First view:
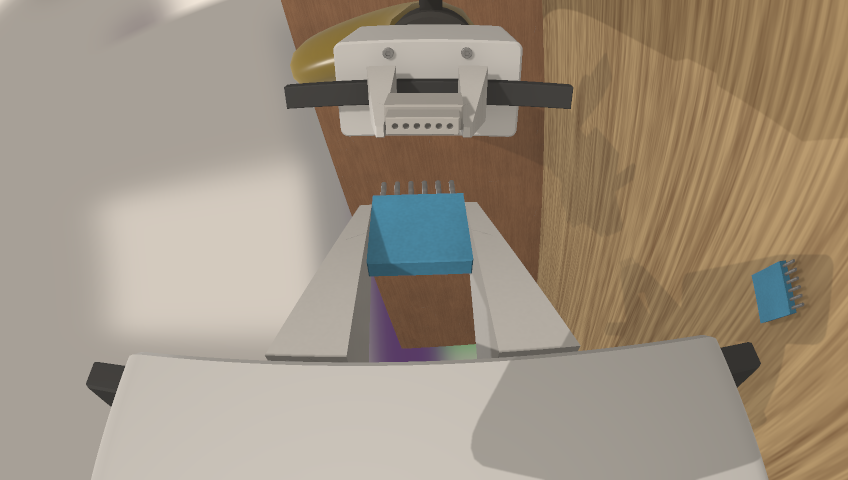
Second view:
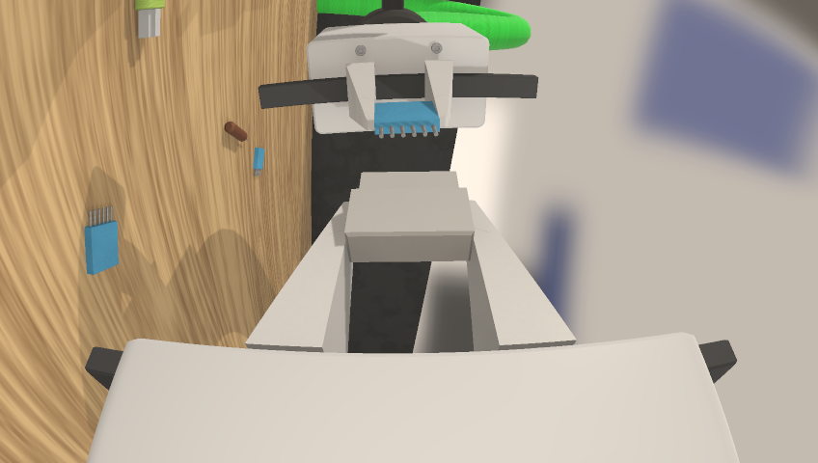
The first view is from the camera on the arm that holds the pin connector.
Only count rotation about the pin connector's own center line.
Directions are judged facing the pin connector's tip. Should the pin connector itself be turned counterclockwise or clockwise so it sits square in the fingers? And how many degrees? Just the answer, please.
0°

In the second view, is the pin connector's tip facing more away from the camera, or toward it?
Toward
